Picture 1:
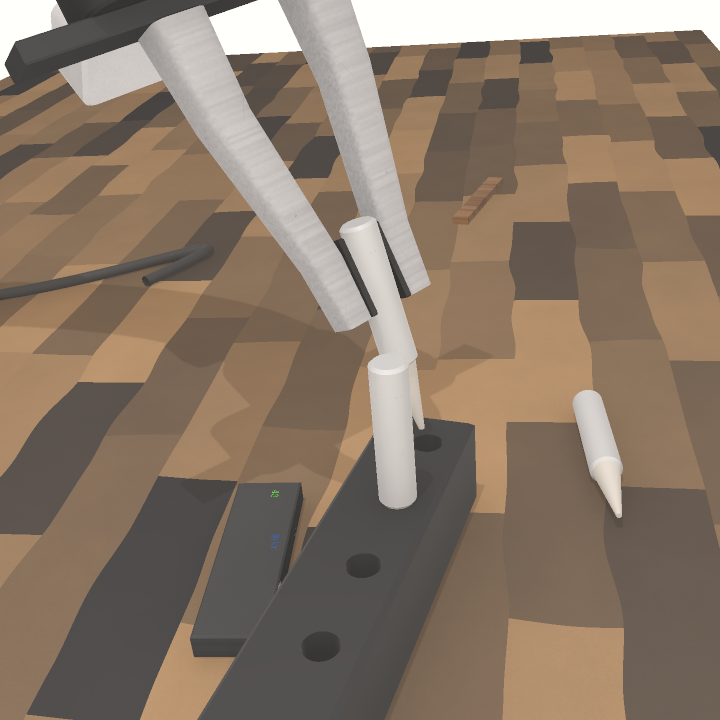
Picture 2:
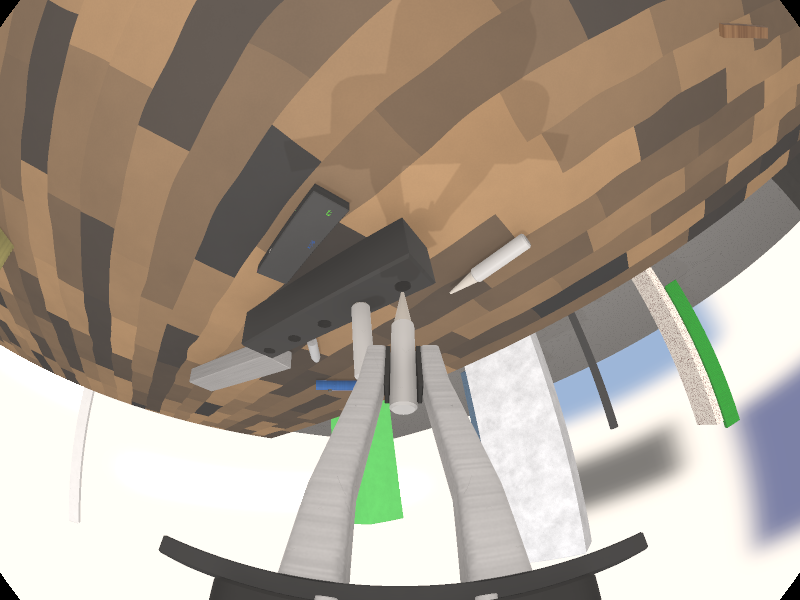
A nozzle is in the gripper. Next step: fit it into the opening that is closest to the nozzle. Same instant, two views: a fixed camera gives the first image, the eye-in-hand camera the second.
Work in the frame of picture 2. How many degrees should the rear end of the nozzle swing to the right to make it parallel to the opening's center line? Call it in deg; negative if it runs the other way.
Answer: 6
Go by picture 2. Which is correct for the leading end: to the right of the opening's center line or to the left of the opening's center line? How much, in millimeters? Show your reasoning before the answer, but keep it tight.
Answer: Leading end at (402,293), opening at (402,286)
Gap along the axis ≈ 5.5 mm
Pushed straight in, it lands at (401,285)
Its miss has a component of 1.4 px to the left
Scale that way ≈ 1.78 px/mm
Offset = 1.4 / 1.78 = 0.8 mm
Final answer: left, 0.8 mm
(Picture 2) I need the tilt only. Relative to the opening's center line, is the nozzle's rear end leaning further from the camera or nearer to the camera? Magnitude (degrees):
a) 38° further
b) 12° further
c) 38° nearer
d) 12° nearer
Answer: d
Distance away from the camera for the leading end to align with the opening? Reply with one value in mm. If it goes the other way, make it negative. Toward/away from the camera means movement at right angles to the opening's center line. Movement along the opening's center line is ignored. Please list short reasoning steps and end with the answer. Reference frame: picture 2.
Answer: Picture 2: leading end at (402,293), opening at (402,286)
Picture 1: leading end at (421,428), opening at (427,443)
Let g be the gap along the axis, d the offset away from picture 2's camera, and s the offset to the right in picture 2
s ≈ -0.8 mm
In picture 2 it looks 3.5 mm out along the axis: 0.79 g + 0.61 d = 3.5
In picture 1 it looks 4.7 mm out along the axis: 0.83 g - 0.39 d + 0.4 s = 4.7
Solving: g = 5.4 mm, d = -1.3 mm
Final answer: 1.3
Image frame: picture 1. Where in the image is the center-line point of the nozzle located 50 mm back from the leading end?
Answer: (376,284)
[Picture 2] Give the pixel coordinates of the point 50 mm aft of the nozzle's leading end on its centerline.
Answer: (403,369)
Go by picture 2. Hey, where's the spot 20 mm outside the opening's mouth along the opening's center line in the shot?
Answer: (407,316)
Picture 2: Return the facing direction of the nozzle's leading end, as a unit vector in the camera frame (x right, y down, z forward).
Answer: [0.00, -0.68, 0.73]
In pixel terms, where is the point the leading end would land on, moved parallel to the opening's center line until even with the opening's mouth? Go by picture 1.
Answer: (422,442)
